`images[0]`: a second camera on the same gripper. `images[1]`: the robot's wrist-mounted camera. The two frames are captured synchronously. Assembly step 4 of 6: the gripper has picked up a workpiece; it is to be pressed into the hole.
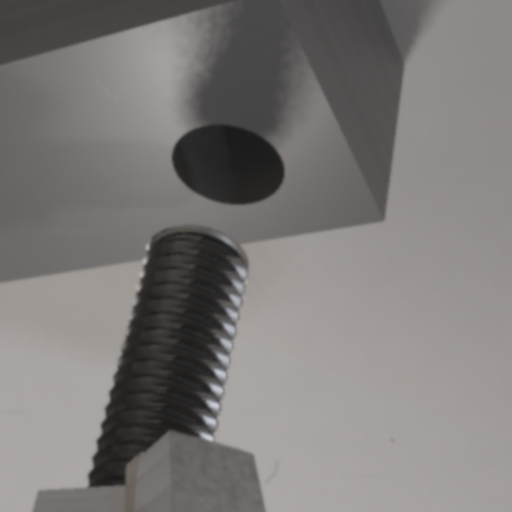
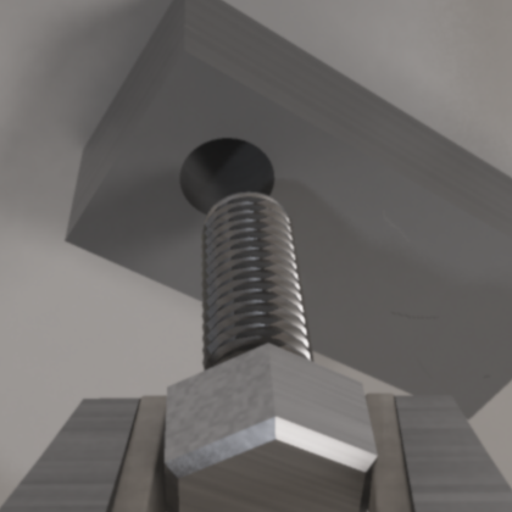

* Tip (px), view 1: [199, 256]
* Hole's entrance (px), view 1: [227, 166]
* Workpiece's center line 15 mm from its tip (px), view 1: [167, 392]
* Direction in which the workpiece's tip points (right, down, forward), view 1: [0.18, -0.86, 0.47]
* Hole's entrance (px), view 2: [227, 179]
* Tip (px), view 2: [247, 228]
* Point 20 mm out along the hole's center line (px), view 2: [233, 286]
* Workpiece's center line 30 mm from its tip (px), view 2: [264, 439]
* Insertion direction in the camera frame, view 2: [-0.10, -0.61, 0.79]
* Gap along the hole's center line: 10.0 mm
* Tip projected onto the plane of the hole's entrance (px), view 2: [243, 179]
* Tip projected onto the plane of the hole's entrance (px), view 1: [217, 175]
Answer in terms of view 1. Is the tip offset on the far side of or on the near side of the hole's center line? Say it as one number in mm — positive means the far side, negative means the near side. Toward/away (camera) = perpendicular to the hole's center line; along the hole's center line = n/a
1.7
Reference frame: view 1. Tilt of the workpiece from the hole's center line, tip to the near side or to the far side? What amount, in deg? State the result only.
0 degrees
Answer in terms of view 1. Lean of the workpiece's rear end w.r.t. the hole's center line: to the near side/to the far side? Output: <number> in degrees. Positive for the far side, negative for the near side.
0
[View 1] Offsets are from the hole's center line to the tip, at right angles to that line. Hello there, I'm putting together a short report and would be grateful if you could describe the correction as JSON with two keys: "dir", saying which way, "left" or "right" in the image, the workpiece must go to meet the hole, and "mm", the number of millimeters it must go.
{"dir": "right", "mm": 0.8}
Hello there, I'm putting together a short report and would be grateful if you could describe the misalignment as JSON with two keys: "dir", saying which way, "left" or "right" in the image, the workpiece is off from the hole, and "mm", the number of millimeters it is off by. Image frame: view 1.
{"dir": "left", "mm": 0.8}
